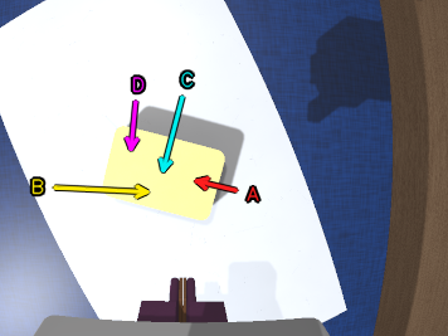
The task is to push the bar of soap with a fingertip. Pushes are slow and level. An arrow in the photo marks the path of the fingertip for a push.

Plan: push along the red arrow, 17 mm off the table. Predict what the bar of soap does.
It slides along with almost no turn.
